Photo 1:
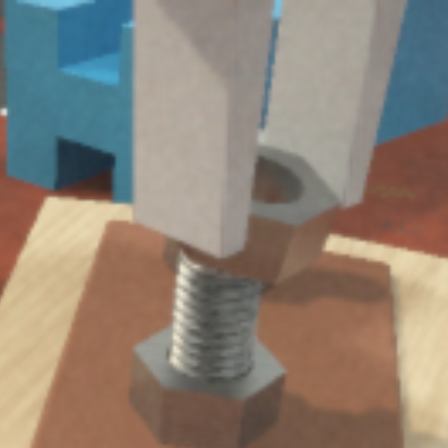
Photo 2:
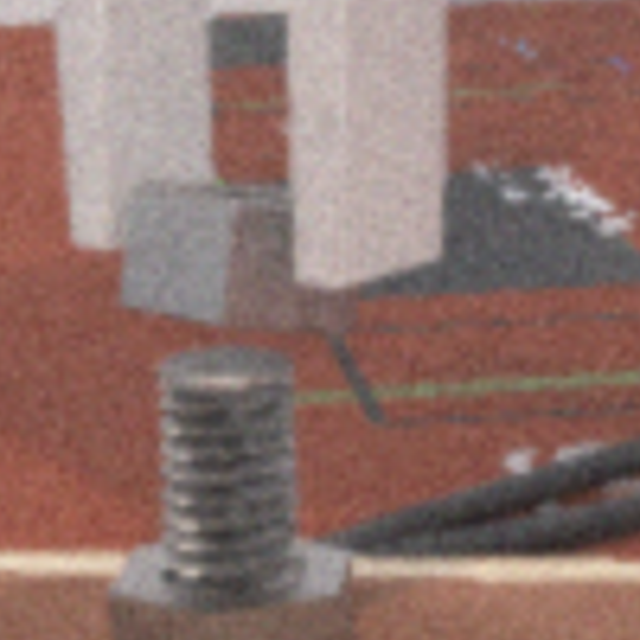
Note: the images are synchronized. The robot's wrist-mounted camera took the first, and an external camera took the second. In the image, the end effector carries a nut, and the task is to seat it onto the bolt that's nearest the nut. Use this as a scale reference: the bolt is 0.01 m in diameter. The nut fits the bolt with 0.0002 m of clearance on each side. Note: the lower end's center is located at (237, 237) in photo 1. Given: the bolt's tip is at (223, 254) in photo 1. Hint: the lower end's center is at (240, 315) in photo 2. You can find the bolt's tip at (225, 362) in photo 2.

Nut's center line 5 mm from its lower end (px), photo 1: (248, 202)
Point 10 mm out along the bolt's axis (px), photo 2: (220, 221)
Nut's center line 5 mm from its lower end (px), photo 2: (247, 244)
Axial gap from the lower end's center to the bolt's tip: 3.0 mm
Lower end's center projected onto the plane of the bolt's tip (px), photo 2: (241, 357)
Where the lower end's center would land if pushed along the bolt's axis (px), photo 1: (235, 259)
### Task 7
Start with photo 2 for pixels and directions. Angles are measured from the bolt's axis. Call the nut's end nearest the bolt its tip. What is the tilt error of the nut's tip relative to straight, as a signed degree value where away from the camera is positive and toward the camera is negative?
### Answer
-7°
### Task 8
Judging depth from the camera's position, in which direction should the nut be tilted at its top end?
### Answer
Toward the camera's position
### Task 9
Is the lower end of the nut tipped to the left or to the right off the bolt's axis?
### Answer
Left
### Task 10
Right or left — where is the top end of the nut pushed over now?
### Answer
It is pushed over to the right.
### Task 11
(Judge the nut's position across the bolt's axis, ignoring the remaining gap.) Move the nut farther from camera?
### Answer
No
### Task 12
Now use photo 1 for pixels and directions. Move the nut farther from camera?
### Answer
Yes
